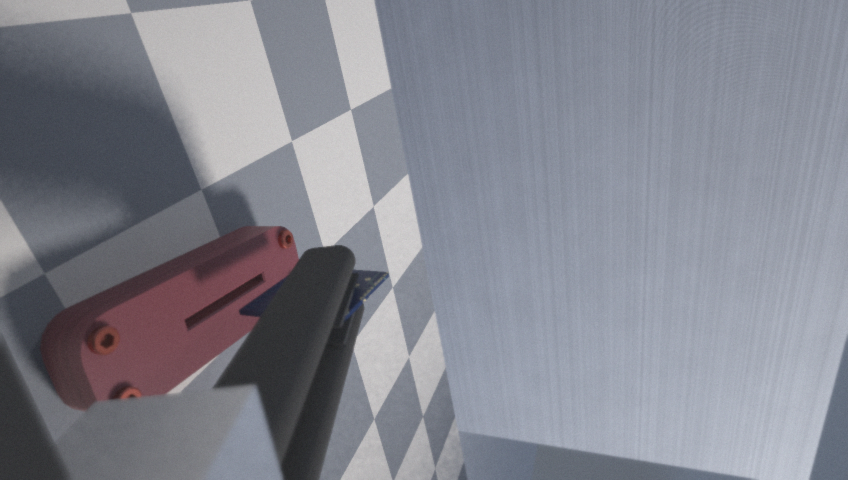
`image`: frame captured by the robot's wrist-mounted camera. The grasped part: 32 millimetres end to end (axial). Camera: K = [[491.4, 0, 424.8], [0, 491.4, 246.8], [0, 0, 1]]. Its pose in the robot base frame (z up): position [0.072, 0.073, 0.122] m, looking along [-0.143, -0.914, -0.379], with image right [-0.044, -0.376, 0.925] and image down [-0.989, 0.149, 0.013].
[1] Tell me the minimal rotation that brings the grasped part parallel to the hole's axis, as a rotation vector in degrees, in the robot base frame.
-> [-1, 2, 0]
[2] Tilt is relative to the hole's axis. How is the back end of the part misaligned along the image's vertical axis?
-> Tilted down
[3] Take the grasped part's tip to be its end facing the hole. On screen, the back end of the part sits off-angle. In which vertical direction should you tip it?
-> Up
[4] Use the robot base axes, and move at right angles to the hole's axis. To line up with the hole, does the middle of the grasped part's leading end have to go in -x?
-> yes
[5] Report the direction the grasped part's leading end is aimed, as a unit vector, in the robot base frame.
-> [0.04, 0.02, -1.00]
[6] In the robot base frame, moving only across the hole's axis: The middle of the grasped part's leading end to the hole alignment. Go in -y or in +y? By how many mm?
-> +y, 8.4 mm
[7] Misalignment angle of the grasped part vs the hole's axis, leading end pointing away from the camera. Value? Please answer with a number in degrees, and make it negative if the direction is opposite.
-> -2
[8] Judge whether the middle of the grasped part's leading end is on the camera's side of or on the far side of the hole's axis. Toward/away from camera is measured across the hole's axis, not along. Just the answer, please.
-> far side
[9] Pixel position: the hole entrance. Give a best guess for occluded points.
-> (229, 298)
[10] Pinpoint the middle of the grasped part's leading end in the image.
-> (272, 288)
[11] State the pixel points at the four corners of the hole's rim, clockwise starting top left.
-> (185, 319), (262, 272), (264, 280), (188, 329)
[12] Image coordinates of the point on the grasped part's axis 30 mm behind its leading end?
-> (360, 296)
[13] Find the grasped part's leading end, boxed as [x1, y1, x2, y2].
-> [238, 265, 301, 314]
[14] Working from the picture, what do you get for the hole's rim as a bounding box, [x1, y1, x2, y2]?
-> [185, 272, 264, 329]
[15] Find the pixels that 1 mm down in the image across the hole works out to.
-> 3.4
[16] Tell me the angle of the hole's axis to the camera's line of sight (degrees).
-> 46°
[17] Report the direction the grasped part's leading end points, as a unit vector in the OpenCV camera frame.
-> [-0.94, -0.05, 0.35]
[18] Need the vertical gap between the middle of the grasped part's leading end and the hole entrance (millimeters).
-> 9.2 mm
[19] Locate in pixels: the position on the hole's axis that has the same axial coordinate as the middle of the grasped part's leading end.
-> (253, 300)
